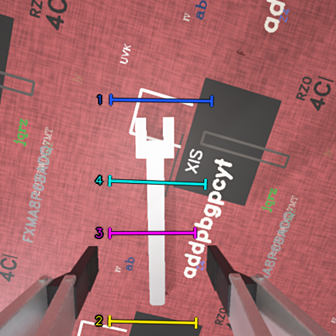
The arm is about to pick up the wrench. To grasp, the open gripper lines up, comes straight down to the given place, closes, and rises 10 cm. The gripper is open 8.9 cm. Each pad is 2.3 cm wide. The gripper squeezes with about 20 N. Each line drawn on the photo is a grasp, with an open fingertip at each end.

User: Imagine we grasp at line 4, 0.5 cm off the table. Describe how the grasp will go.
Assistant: It's held firmly, and lifts cleanly.
